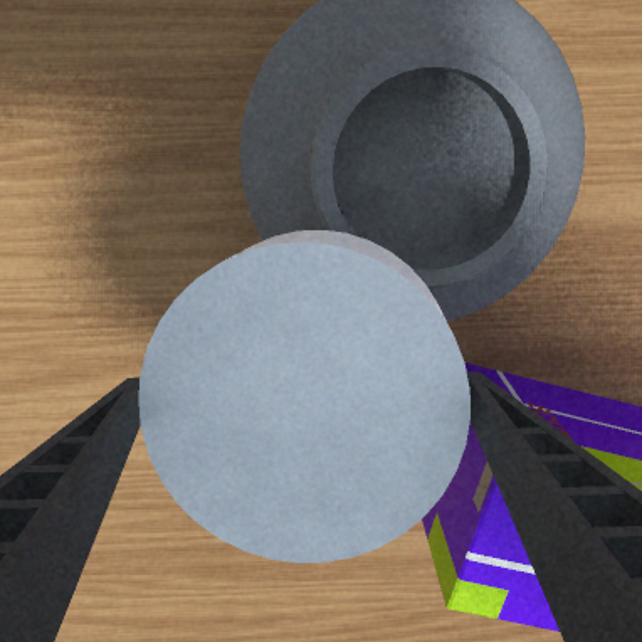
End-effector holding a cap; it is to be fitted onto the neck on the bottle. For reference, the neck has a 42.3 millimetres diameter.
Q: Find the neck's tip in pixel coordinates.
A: [431, 172]
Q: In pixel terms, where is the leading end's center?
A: [317, 364]
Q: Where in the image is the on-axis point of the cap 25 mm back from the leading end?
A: [305, 401]
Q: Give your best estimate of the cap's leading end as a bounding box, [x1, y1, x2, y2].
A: [185, 229, 451, 489]
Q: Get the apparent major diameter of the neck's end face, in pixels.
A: 240 px
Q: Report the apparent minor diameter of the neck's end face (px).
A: 228 px
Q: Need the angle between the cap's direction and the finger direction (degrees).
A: 8 degrees
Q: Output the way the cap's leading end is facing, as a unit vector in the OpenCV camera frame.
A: [0.04, -0.22, 0.98]
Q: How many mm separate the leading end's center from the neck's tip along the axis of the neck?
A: Hard to tell when looking along the axis: probably 0 to 10 mm. A side view would settle it.
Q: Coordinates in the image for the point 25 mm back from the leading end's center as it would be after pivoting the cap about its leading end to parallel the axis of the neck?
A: [320, 419]
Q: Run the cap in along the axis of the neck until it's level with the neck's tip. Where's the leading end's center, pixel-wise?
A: [317, 358]
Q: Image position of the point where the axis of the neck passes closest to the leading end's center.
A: [435, 174]
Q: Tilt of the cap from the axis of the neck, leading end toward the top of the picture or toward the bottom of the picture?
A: Down
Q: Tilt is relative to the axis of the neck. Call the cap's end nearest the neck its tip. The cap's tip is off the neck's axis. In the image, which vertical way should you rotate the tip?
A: Up
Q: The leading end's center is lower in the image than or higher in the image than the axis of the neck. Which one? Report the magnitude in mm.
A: Lower, 33.9 mm
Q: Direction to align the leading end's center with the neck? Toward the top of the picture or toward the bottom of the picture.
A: Up
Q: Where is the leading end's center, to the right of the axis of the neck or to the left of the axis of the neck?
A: Left
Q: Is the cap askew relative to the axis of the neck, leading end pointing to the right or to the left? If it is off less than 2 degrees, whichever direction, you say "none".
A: Right
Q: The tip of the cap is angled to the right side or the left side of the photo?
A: It is angled to the right side.
